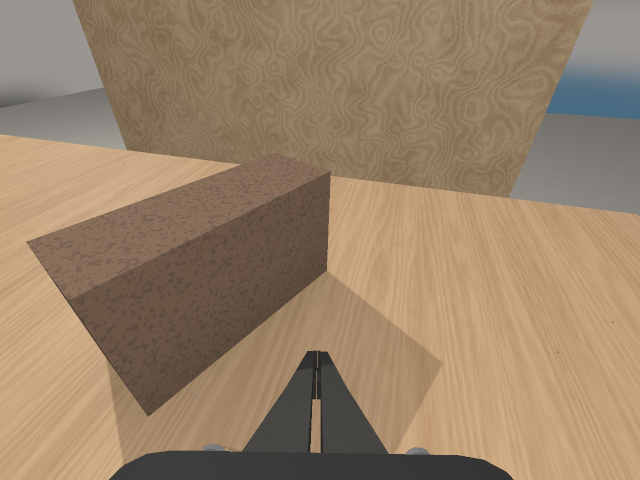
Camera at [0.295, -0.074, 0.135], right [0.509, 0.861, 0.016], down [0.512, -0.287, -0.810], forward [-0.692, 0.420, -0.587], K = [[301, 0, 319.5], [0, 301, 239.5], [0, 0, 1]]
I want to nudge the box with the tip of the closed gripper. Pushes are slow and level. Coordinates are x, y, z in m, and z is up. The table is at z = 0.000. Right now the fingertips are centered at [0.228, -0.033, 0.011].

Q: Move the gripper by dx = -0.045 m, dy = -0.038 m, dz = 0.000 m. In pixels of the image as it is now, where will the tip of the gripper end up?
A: [206, 322]

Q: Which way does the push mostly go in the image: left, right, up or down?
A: left

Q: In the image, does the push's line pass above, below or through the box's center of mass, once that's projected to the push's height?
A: Below it

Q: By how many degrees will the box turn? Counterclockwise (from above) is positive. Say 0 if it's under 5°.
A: -17
